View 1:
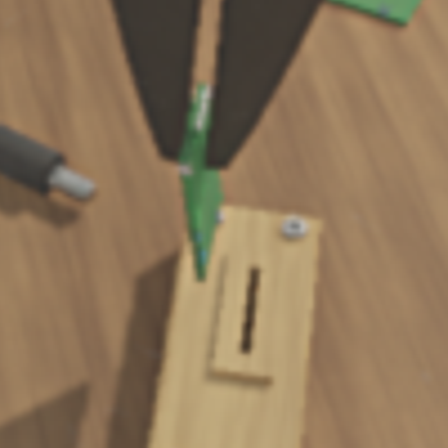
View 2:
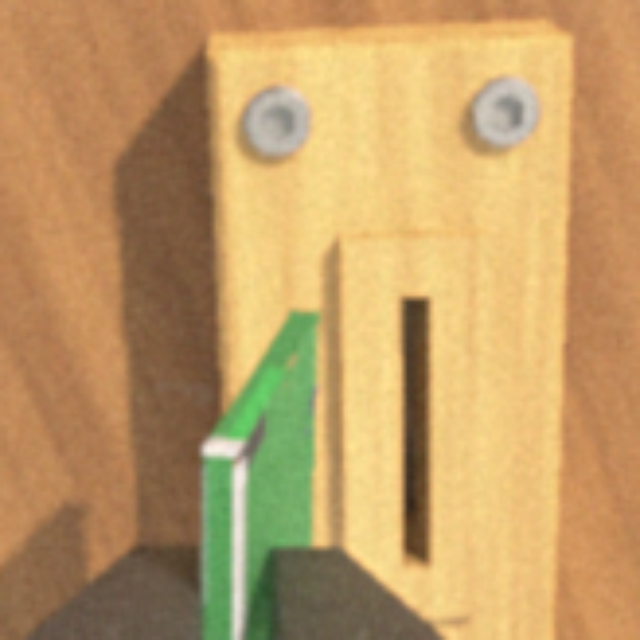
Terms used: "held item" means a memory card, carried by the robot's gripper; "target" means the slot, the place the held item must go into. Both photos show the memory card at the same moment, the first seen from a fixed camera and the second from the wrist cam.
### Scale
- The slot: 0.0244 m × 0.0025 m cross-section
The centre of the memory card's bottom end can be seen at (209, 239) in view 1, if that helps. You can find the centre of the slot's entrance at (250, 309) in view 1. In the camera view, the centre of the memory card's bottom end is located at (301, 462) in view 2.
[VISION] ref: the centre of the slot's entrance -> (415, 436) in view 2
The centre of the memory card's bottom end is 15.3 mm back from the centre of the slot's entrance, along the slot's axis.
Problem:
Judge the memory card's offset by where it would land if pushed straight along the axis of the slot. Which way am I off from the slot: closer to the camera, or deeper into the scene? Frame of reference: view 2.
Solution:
Closer to the camera.
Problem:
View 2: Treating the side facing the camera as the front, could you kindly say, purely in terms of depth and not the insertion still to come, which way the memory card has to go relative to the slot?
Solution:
Toward the back
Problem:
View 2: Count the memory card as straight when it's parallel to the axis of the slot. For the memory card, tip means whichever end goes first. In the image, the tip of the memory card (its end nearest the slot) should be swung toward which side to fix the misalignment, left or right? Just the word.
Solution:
left
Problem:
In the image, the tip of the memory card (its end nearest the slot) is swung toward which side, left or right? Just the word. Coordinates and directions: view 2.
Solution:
right
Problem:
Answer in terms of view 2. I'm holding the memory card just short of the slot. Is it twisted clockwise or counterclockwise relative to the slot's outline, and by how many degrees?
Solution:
Clockwise, 3 degrees.
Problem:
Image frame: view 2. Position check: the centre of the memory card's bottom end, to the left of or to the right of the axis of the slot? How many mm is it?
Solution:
Left, 9 mm
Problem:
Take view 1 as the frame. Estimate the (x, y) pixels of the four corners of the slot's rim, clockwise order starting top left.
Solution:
(249, 266), (261, 268), (251, 355), (239, 353)
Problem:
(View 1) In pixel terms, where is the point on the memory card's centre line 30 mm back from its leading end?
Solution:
(194, 131)
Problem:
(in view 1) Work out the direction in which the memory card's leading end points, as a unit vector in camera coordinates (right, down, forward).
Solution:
[0.15, 0.78, 0.60]
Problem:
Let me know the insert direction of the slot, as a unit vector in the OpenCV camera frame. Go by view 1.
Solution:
[-0.03, 0.77, 0.64]
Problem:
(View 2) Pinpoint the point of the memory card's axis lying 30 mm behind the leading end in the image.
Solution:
(226, 629)
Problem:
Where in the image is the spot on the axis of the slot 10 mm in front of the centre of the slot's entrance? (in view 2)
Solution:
(427, 476)
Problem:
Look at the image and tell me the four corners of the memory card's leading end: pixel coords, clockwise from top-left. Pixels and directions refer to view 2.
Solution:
(291, 308), (319, 309), (311, 606), (285, 604)
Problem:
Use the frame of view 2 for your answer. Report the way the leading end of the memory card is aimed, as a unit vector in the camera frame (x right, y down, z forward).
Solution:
[0.19, -0.36, 0.91]
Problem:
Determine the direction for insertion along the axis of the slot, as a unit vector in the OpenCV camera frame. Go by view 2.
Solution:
[0.01, -0.36, 0.93]
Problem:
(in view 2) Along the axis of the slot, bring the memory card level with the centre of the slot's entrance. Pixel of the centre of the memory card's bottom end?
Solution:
(296, 402)
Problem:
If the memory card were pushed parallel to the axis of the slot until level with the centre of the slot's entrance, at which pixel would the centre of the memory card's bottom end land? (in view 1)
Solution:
(203, 290)
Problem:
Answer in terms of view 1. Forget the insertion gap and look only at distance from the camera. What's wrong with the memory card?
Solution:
Too far from the camera.
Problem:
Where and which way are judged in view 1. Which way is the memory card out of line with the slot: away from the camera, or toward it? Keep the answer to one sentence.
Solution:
It is out of line away from the camera.
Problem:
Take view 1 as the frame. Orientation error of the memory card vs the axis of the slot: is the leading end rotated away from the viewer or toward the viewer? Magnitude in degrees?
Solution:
0°
